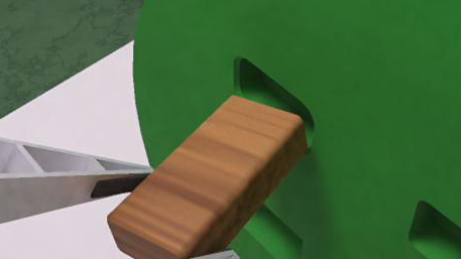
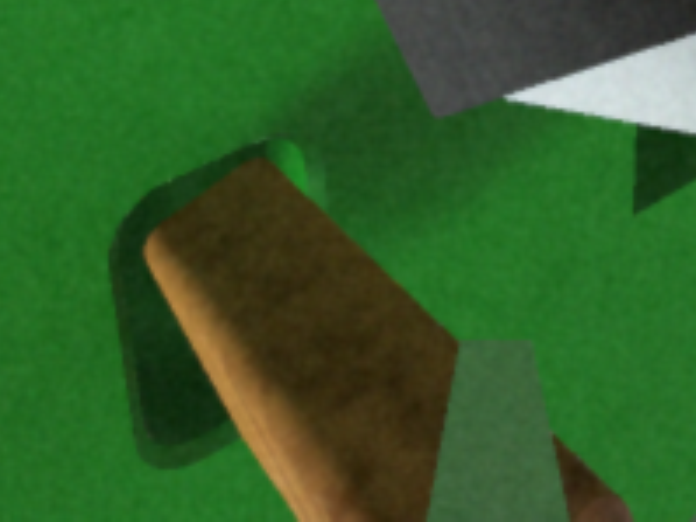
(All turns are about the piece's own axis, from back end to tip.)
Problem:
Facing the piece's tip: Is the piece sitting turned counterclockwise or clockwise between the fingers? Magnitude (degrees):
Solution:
15° clockwise
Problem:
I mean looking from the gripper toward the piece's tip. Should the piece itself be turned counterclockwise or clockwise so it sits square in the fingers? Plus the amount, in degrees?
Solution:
15° clockwise
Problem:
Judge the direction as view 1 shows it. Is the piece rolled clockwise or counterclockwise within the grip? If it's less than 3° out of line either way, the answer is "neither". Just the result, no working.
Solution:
counterclockwise
